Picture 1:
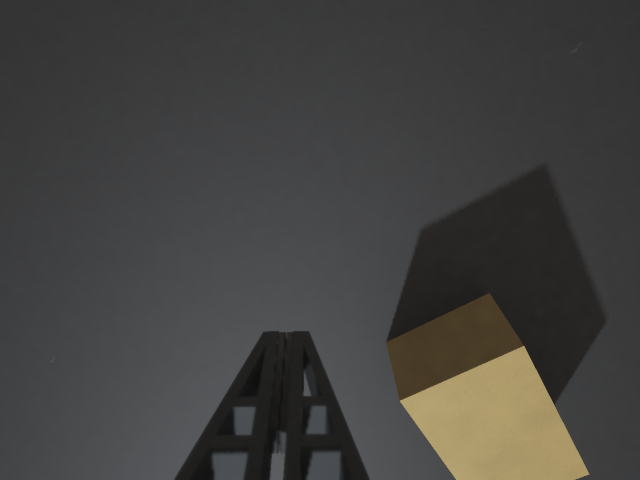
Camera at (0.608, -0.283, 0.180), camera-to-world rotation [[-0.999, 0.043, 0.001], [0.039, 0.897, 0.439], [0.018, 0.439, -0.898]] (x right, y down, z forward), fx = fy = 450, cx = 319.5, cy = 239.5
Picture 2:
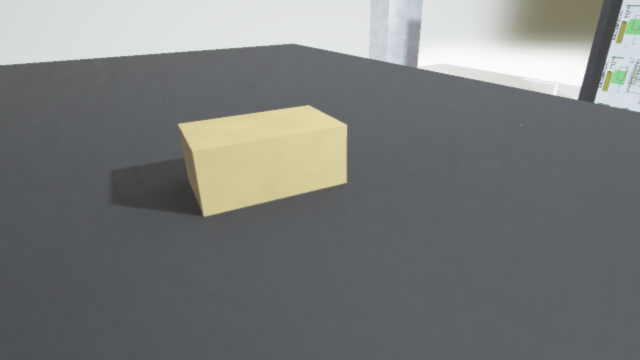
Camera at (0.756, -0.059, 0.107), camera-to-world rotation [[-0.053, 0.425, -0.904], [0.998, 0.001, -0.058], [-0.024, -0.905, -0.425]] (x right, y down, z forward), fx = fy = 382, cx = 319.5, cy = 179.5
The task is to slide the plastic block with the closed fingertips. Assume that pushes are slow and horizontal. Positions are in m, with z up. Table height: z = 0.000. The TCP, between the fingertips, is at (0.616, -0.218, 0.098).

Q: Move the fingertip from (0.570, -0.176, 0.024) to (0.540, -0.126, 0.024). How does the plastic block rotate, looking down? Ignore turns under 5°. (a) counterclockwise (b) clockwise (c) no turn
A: c
